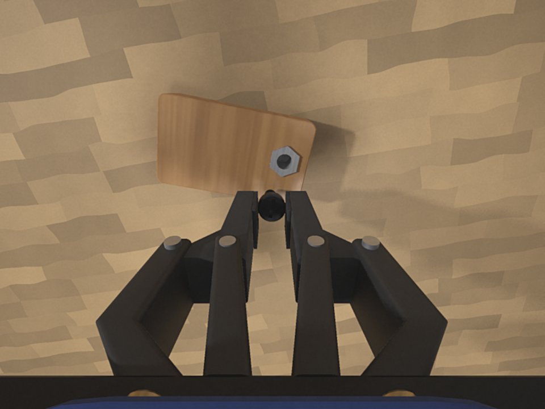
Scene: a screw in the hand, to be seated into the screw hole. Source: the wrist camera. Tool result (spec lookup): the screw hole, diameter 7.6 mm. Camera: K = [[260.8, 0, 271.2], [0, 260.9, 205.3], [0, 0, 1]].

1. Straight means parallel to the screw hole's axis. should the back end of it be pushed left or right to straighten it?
left
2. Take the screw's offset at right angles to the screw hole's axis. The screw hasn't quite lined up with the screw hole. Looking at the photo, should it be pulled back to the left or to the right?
It should be pulled back to the right.
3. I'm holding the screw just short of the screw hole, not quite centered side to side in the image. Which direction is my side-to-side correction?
Rightward.
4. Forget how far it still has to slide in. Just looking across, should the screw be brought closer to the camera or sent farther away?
closer
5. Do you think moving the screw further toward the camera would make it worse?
No
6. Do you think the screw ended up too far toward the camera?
No
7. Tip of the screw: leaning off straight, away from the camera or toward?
Away
